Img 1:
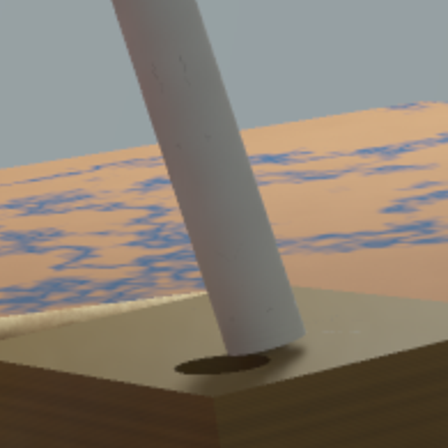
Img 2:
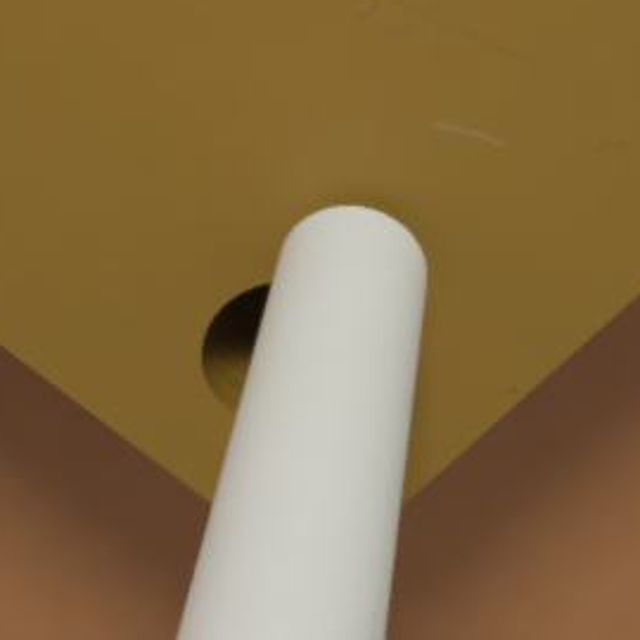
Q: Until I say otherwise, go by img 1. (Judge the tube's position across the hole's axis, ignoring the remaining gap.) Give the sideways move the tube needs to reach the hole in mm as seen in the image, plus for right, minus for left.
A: -7.1 mm
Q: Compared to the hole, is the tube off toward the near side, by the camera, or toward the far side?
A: Toward the far side, 7.5 mm.
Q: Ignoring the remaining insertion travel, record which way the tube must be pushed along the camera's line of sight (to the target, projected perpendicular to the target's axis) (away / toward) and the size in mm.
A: Toward, 7.5 mm
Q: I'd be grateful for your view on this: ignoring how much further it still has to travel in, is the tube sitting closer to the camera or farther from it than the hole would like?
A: farther
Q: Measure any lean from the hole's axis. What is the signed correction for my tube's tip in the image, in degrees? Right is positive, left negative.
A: -10°
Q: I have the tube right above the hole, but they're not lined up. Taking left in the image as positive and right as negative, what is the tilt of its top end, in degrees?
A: 10°
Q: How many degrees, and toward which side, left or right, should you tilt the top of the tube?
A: 10 degrees, right
